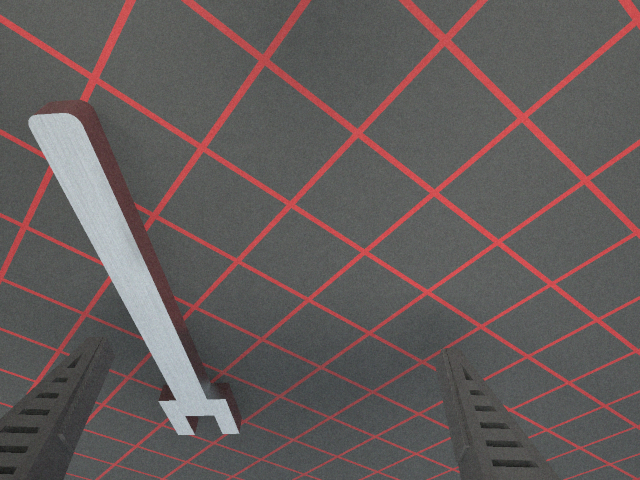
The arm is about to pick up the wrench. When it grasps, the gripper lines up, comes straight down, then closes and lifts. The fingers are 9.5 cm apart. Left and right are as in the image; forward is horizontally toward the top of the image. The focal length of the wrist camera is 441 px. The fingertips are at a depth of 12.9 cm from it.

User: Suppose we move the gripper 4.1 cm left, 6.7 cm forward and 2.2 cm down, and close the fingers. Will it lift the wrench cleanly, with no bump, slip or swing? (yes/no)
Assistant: no

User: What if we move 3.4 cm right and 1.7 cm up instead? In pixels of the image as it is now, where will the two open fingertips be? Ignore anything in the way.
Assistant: [218, 403] and [581, 414]
